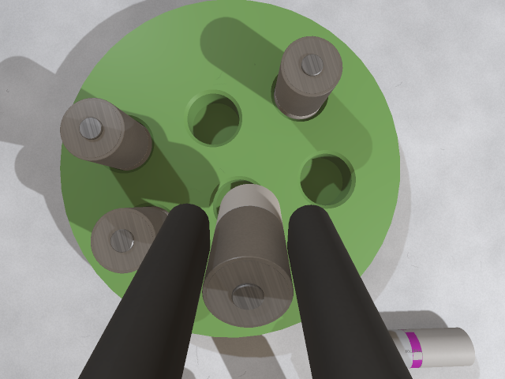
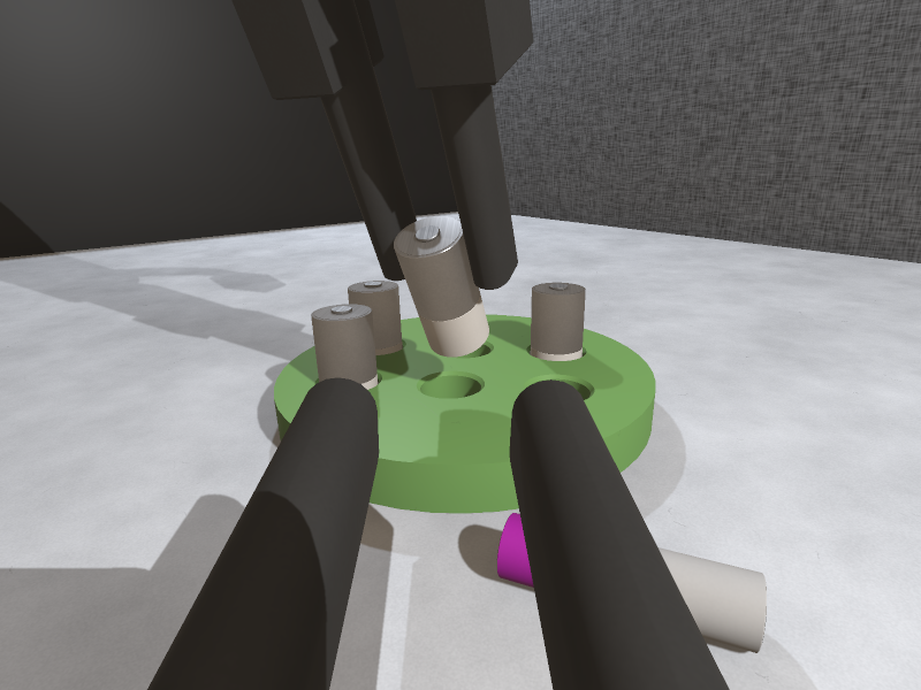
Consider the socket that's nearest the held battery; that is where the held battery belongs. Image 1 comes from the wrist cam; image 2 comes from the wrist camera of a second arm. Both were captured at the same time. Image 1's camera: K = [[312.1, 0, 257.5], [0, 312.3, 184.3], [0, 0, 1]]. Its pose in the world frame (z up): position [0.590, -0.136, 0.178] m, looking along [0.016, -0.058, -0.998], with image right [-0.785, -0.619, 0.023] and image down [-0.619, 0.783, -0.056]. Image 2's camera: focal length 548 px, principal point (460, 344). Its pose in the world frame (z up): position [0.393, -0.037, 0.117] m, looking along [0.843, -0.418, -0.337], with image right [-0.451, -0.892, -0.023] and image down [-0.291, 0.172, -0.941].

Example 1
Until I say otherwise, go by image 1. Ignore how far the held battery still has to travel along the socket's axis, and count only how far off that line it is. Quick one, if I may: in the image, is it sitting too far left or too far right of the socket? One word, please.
right
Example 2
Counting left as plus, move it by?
5.6 mm
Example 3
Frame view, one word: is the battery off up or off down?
down
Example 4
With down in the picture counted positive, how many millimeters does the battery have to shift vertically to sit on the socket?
-2.1 mm
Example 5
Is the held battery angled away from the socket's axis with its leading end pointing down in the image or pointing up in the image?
Up
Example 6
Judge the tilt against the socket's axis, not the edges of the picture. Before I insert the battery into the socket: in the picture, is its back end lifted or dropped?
Dropped
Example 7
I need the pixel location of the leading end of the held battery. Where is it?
(250, 211)
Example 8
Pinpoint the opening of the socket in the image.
(239, 205)
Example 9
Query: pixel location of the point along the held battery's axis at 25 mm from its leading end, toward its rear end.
(249, 244)
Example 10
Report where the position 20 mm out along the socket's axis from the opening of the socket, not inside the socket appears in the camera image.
(237, 206)
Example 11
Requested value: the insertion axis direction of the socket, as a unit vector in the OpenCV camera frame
[-0.02, 0.06, 1.00]
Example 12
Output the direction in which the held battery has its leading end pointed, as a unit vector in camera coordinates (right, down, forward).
[-0.01, -0.40, 0.92]
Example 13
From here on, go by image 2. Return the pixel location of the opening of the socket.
(450, 384)
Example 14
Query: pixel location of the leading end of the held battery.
(458, 335)
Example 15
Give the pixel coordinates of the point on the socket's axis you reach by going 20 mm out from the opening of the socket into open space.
(449, 341)
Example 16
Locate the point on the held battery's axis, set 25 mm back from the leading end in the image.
(444, 289)
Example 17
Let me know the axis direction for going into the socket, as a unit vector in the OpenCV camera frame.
[0.02, 0.94, 0.34]
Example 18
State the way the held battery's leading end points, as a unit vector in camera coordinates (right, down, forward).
[0.22, 0.70, 0.68]
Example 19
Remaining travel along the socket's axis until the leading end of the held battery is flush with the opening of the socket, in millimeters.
24.1 mm
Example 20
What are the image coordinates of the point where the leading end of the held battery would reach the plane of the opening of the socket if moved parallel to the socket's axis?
(460, 387)
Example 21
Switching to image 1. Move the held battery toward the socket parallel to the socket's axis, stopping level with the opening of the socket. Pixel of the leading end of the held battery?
(250, 209)
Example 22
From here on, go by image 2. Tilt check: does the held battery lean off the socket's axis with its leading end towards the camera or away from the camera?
Away
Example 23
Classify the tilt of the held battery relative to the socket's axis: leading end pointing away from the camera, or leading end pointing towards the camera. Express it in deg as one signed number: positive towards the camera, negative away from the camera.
-24
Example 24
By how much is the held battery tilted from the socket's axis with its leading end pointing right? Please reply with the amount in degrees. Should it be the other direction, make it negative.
12
